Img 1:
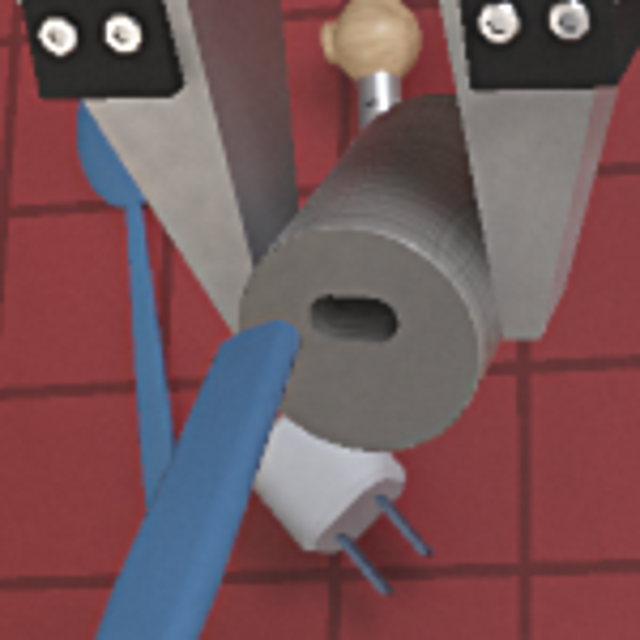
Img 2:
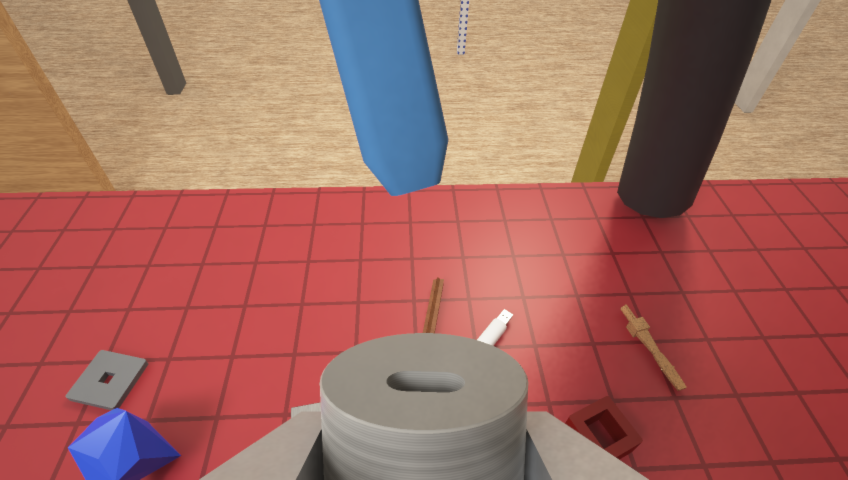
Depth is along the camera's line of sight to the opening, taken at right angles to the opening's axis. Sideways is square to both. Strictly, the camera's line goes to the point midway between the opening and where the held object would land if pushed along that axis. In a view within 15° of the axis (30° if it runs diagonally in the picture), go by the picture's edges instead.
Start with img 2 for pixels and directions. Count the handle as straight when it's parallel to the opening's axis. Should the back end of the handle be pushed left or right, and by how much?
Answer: Right, 13°
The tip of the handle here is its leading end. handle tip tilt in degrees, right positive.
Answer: 13
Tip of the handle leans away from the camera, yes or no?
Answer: Yes
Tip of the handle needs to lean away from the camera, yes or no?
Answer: No
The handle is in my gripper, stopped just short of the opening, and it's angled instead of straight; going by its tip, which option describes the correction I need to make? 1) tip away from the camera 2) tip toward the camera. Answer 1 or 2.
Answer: 2
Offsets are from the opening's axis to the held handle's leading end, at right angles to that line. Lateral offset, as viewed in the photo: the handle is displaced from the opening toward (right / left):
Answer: Left
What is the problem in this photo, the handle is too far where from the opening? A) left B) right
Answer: A
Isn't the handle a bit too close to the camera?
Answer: Yes
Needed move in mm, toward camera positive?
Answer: -12.8 mm
